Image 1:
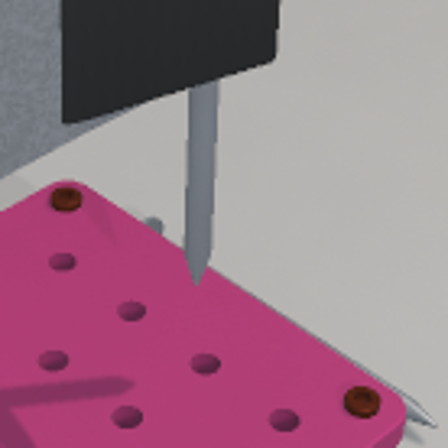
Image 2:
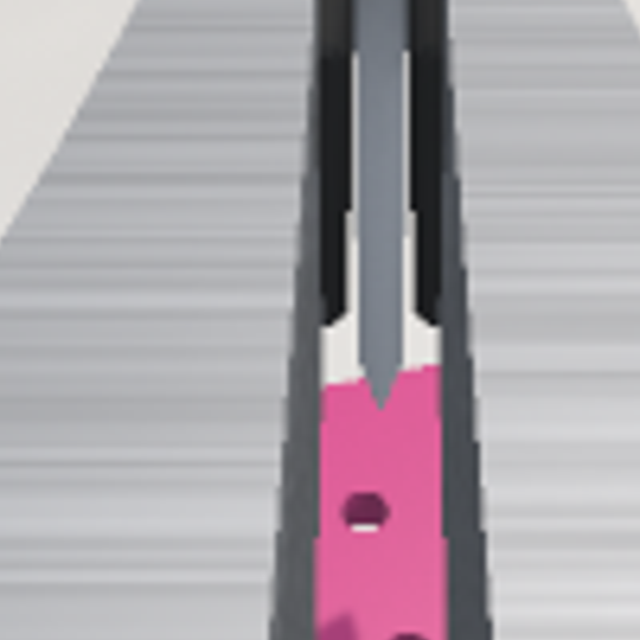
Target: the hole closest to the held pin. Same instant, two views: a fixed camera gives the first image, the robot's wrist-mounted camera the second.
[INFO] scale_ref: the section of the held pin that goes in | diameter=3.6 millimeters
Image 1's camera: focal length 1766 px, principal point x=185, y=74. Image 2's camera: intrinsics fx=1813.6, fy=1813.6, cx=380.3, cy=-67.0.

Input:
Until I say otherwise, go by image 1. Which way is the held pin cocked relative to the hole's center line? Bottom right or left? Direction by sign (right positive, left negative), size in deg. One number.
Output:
0
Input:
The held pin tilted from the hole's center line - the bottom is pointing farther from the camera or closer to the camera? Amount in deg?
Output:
0°
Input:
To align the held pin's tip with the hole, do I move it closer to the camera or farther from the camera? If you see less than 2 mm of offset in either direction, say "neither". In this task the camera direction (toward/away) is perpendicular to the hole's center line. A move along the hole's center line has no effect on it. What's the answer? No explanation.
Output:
Farther
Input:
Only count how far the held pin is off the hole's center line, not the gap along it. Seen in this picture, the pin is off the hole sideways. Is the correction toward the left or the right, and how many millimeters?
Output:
Toward the right, 2 mm
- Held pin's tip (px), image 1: x=196, y=284
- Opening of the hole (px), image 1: x=205, y=363
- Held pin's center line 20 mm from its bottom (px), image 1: x=201, y=161
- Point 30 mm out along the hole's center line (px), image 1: x=212, y=190
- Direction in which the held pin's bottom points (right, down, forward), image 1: [-0.03, 0.83, 0.56]
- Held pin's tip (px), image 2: x=380, y=405
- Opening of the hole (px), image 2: x=364, y=511
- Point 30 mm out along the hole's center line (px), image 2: x=362, y=259
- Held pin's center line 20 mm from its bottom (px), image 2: x=380, y=221
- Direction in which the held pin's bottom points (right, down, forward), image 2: [0.00, 0.83, 0.56]
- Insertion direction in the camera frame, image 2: [0.00, 0.83, 0.56]
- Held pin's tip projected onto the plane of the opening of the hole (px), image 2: x=380, y=538
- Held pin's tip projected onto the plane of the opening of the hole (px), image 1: x=192, y=377
